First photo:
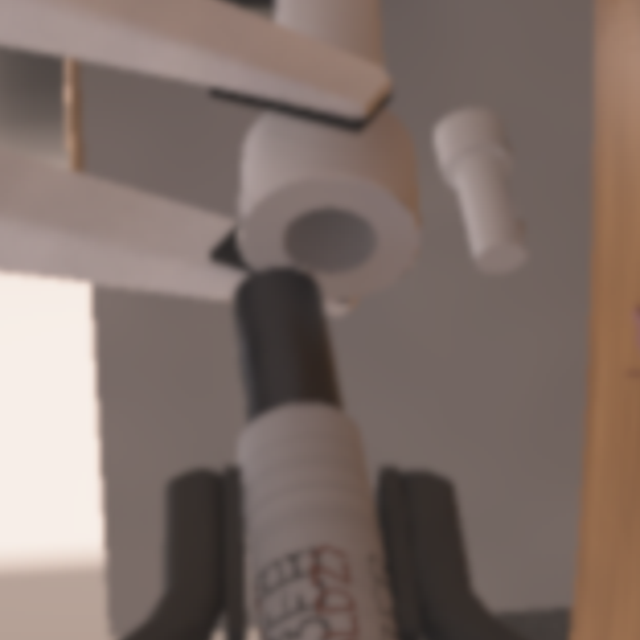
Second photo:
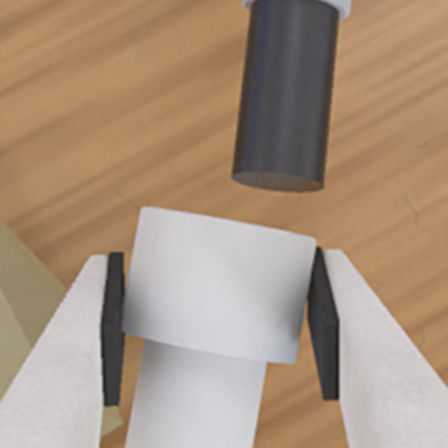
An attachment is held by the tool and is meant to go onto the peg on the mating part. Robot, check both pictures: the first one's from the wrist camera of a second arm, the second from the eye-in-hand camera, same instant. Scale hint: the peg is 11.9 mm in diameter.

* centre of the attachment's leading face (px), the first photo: (329, 241)
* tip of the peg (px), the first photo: (276, 300)
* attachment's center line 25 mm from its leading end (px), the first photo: (329, 115)
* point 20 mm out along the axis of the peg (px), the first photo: (260, 198)
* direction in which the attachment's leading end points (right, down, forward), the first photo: [-0.06, 0.85, -0.53]
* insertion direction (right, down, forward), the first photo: [0.07, 0.81, -0.58]
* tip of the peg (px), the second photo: (277, 182)
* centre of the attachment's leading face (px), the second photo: (228, 222)
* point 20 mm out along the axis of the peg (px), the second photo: (260, 343)
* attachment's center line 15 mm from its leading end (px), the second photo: (208, 338)
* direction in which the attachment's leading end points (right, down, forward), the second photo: [0.18, -0.97, 0.16]
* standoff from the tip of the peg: 4.6 mm
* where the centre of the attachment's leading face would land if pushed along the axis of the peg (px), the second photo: (232, 187)
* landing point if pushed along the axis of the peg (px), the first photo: (334, 266)

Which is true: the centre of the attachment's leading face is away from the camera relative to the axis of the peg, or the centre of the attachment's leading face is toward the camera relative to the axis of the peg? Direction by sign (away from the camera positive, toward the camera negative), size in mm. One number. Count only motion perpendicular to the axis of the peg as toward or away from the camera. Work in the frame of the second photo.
7.0

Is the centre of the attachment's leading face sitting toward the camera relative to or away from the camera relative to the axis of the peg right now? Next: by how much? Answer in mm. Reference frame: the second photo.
7.0 mm away

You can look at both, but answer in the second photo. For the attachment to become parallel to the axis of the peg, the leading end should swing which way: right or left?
left

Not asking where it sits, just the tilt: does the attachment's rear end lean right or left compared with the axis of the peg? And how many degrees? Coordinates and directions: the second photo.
4° left

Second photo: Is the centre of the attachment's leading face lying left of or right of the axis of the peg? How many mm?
5.7 mm left

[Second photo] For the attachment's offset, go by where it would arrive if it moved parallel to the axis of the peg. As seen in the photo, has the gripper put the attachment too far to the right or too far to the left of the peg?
It has put it too far to the left.

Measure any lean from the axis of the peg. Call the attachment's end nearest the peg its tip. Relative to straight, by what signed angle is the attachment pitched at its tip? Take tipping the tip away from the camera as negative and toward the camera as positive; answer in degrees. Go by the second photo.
+8°

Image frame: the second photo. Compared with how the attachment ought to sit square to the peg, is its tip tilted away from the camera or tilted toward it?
Toward it
